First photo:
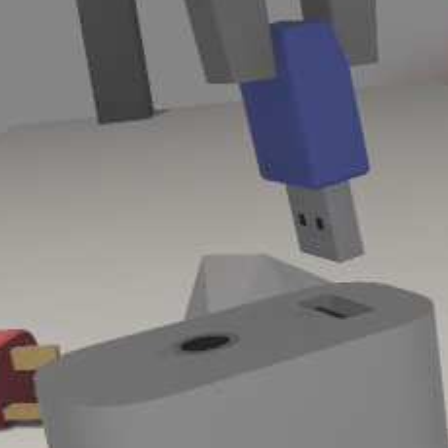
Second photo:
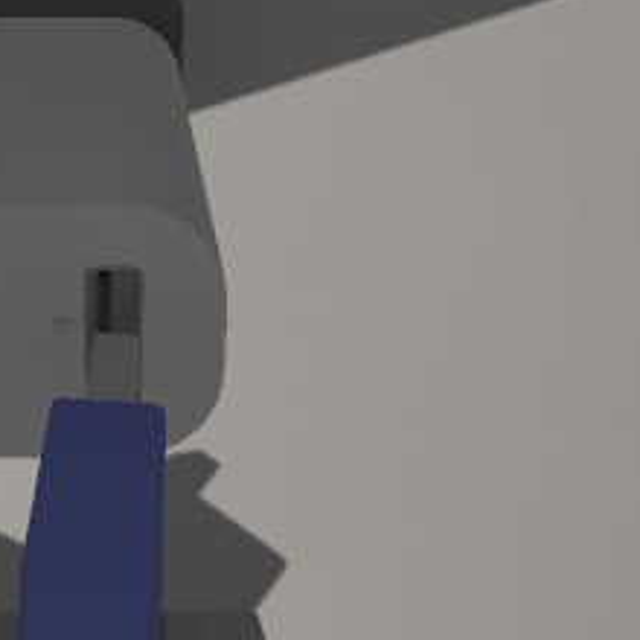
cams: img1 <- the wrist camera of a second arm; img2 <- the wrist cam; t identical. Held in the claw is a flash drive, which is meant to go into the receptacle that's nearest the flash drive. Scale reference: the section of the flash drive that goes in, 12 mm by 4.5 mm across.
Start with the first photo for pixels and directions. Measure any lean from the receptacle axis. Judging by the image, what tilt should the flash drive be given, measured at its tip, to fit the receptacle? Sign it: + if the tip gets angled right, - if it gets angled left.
-5°
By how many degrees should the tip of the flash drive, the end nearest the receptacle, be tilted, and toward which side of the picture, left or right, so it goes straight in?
5° to the left
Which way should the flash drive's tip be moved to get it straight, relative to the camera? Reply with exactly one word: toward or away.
toward
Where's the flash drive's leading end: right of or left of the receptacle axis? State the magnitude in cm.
0.05 cm right
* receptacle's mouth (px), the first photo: (335, 306)
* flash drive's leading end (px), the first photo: (332, 253)
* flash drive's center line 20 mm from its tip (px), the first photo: (303, 123)
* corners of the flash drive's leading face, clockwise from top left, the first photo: (299, 252), (325, 243), (365, 254), (339, 263)
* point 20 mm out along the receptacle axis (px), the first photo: (318, 177)
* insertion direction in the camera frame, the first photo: [0.09, 0.96, 0.26]
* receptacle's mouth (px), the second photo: (113, 324)
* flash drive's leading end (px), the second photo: (117, 386)
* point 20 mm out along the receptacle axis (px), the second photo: (118, 474)
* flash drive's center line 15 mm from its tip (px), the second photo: (105, 513)
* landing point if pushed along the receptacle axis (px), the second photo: (115, 330)
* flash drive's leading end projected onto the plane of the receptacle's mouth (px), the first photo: (339, 307)
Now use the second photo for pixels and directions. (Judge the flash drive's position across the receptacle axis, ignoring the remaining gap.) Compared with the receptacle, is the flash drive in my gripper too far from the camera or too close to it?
It's too far from the camera.
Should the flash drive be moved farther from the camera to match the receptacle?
No
